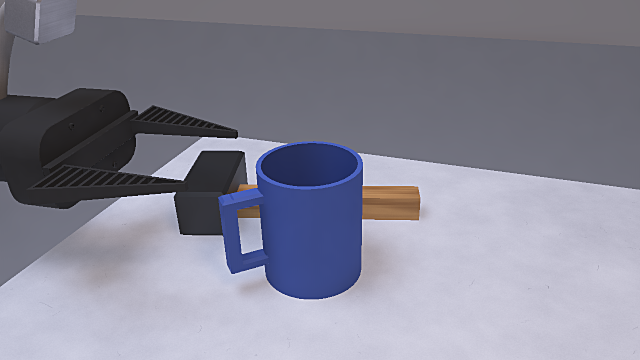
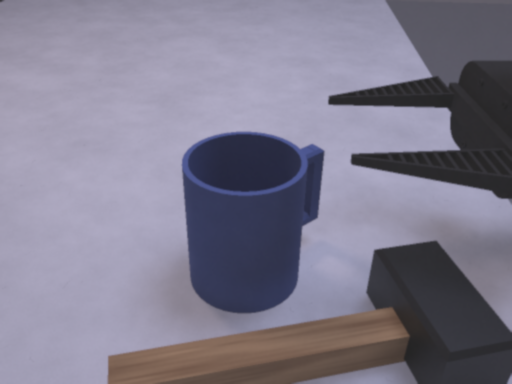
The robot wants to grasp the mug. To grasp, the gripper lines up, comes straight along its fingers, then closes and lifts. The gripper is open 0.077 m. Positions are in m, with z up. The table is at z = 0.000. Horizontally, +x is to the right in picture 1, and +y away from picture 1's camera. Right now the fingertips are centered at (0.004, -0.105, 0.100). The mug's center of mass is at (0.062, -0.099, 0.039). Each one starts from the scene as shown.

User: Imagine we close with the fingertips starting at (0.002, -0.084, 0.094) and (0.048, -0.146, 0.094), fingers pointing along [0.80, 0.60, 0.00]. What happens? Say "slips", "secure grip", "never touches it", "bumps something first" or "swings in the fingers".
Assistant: never touches it

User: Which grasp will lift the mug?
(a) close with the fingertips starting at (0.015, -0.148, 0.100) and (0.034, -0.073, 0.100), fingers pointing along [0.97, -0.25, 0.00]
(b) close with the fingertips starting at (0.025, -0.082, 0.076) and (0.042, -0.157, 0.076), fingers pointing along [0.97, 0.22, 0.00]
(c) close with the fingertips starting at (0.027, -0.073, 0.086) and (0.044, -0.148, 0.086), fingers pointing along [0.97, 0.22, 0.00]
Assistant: (b)

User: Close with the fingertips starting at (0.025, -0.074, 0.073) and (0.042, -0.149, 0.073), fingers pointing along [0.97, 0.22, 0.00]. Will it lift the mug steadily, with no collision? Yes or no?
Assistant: Yes

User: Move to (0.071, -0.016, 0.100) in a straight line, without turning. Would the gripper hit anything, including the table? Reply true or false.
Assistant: false

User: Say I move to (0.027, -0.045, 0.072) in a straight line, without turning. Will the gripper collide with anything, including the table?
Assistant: No
